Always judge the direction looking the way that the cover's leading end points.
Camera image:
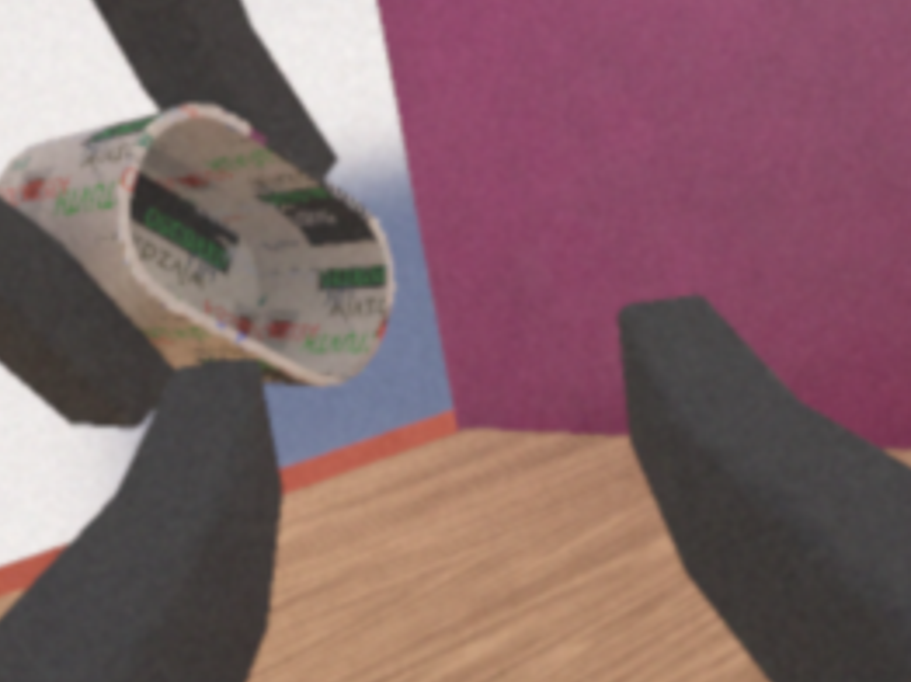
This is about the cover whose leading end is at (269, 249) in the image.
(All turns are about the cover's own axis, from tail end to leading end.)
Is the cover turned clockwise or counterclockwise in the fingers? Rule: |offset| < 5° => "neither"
clockwise

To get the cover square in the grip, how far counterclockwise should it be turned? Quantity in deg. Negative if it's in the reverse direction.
19
